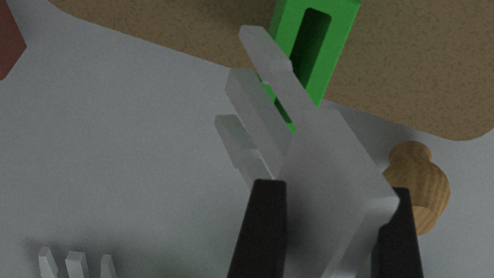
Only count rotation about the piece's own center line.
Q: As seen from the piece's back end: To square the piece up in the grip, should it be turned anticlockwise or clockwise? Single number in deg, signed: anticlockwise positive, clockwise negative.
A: 20

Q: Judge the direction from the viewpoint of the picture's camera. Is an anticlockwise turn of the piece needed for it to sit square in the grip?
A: yes

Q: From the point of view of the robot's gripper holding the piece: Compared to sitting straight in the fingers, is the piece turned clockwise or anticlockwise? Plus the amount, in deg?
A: clockwise, 20°

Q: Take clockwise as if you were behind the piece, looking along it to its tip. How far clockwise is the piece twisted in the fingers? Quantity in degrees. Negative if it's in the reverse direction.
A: 20
